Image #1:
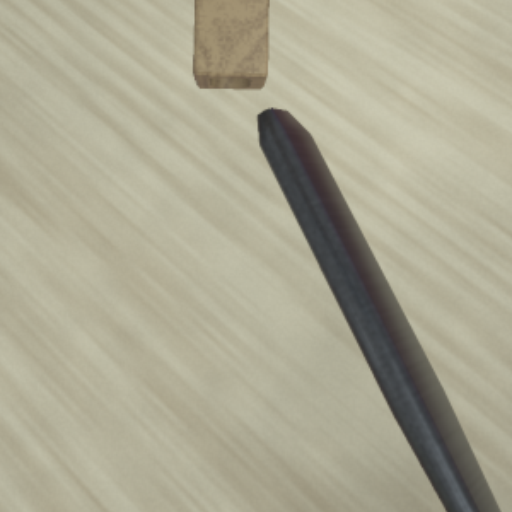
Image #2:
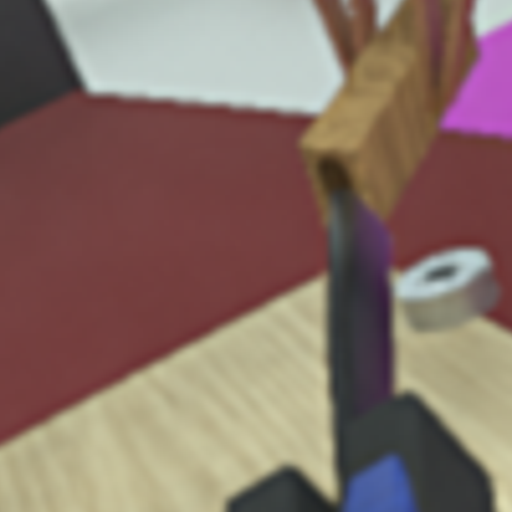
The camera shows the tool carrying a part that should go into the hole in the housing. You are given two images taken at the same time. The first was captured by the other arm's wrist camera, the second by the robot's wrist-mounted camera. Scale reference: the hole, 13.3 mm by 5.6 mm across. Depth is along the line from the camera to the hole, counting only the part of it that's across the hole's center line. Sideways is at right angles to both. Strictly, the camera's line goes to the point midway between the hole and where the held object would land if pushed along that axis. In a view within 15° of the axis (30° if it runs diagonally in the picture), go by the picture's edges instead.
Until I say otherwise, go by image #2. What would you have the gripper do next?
Swing the part's rear end 13° left and 27° away from the camera, pivoting on its leading end. Twist it 27° clockwise, as seen from its rear end. Move the part 4 mm left and 4 mm away from the camera. Then slide it straight in.
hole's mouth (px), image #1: (230, 82)
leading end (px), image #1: (272, 114)
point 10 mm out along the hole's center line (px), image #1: (228, 157)
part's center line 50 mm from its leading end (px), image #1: (462, 486)
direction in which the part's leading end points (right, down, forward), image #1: [-0.42, -0.83, 0.37]
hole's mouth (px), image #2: (338, 190)
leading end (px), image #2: (360, 208)
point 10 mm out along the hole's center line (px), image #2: (311, 233)
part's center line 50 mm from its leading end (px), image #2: (361, 401)
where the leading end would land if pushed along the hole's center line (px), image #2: (371, 190)
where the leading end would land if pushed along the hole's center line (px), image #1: (273, 83)
